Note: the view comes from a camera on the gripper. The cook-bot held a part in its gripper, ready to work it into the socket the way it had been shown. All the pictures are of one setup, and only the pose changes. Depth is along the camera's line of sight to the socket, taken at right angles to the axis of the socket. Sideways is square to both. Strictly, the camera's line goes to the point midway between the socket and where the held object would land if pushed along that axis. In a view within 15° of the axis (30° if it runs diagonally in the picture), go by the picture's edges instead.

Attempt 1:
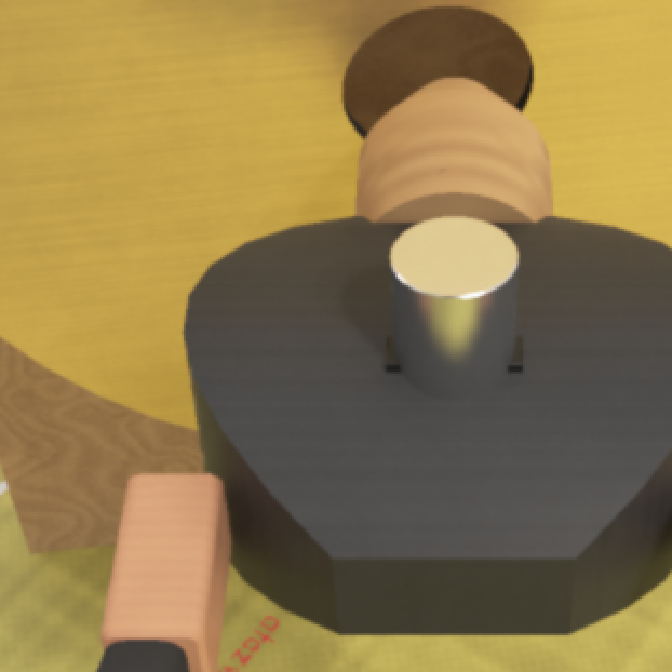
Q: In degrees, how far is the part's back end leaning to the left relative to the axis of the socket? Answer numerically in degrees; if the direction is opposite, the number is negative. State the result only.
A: 7

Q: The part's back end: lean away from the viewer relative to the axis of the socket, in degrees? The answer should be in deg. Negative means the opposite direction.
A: -8
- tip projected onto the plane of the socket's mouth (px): [452, 108]
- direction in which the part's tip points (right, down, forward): [0.00, -0.74, 0.67]

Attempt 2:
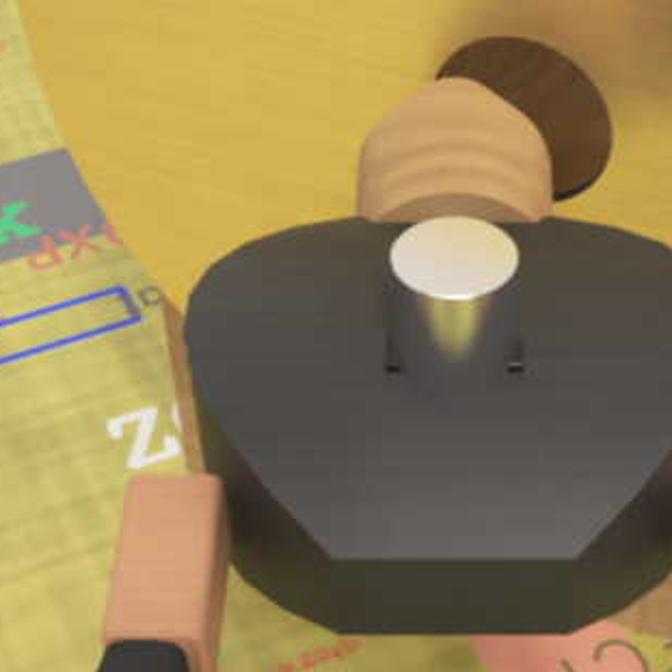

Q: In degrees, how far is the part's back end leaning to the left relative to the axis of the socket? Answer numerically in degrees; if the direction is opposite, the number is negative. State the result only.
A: -19
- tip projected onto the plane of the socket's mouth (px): [460, 108]
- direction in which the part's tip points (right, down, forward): [0.00, -0.74, 0.67]

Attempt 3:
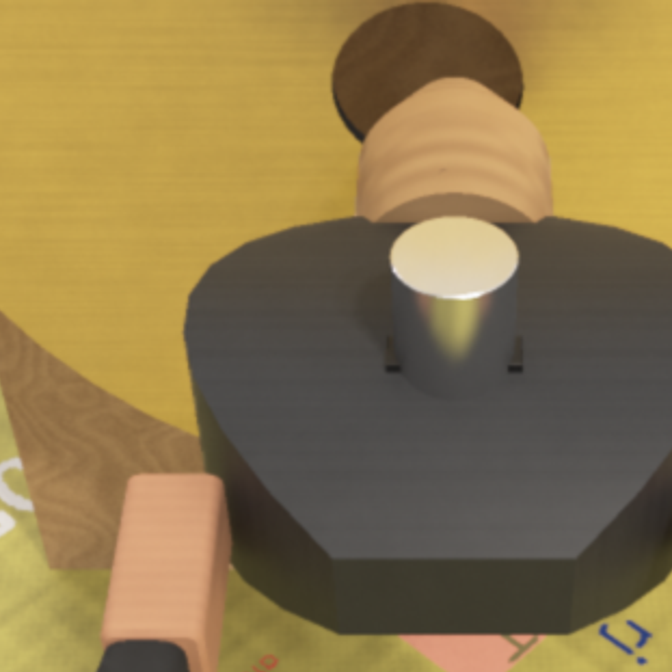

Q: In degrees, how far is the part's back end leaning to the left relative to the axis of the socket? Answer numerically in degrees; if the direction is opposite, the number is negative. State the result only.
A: 0

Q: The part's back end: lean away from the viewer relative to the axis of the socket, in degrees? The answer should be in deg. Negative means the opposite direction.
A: 0
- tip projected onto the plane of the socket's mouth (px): [454, 105]
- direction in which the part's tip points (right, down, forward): [0.00, -0.74, 0.67]

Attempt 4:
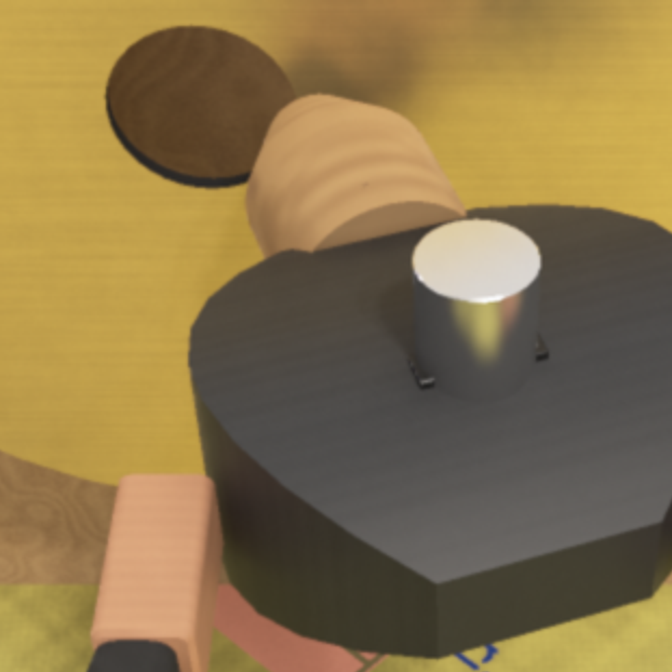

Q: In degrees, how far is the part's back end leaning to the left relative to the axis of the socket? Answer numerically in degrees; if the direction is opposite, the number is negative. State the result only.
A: -19

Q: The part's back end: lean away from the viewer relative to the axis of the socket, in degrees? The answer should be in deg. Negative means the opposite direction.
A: -4
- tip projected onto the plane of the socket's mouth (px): [314, 115]
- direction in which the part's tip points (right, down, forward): [-0.34, -0.69, 0.63]

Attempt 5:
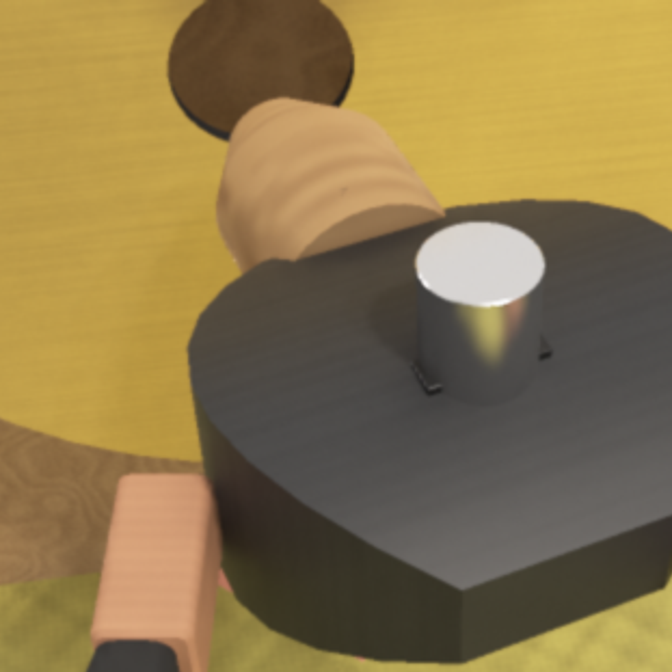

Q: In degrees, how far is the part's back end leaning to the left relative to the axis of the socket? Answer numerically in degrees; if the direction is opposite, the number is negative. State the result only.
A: -15

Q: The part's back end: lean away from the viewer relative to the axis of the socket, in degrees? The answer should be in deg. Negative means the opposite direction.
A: 1
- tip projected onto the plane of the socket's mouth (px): [262, 68]
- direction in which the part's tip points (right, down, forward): [-0.42, -0.68, 0.60]
